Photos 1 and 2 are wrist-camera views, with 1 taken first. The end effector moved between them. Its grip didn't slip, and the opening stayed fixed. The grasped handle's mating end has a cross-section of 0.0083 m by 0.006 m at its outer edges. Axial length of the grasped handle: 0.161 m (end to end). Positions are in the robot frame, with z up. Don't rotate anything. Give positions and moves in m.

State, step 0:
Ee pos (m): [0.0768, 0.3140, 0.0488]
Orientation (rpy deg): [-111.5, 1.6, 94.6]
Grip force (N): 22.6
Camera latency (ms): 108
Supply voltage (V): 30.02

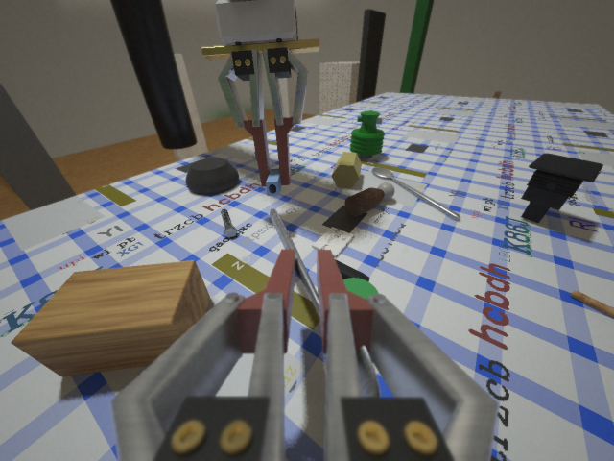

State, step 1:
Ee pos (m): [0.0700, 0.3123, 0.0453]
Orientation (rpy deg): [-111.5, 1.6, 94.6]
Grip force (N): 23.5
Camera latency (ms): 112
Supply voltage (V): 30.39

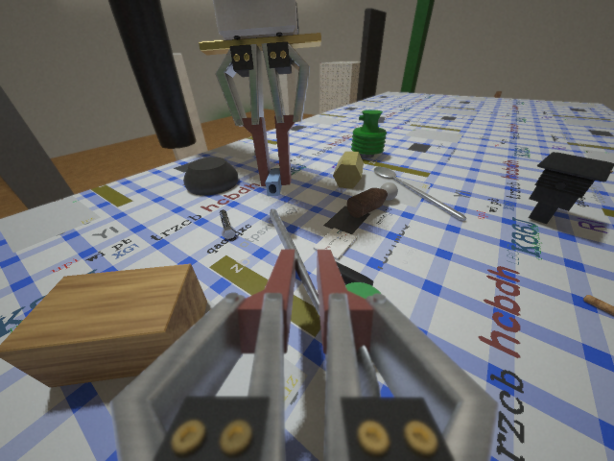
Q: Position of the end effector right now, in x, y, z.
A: [0.0700, 0.3123, 0.0453]

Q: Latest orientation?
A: [-111.5, 1.6, 94.6]

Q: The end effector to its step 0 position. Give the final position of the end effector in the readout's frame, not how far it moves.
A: [0.0768, 0.3140, 0.0488]
